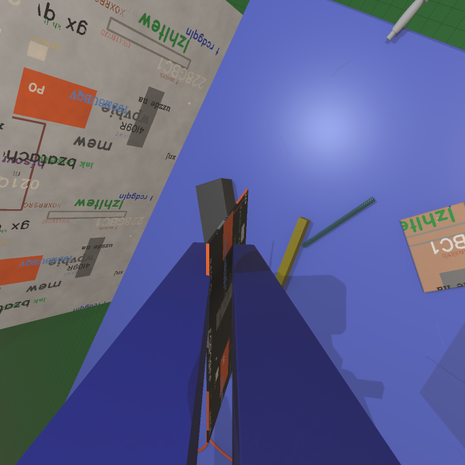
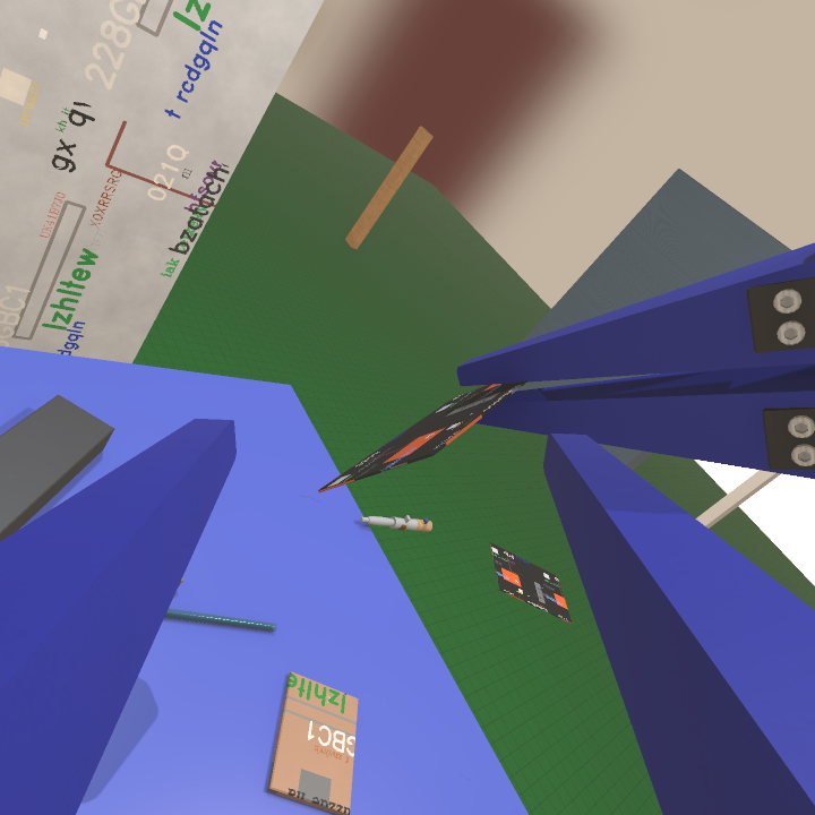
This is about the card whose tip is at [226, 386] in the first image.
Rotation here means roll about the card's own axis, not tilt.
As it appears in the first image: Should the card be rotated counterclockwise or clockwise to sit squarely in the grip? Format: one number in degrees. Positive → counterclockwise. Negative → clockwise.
14
